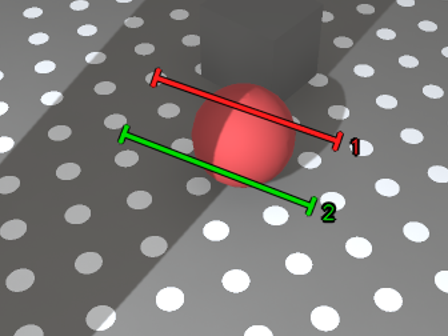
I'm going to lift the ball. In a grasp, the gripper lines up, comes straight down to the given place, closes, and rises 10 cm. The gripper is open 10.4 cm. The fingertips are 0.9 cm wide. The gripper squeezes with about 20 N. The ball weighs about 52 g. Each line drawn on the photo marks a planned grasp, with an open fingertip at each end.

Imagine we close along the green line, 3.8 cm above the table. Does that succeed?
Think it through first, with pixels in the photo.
Open fingertips: [123, 134] and [311, 206]
Way in: clear.
Between the pads: nothing. They close 0.8 cm to the side of it.
Answer: No
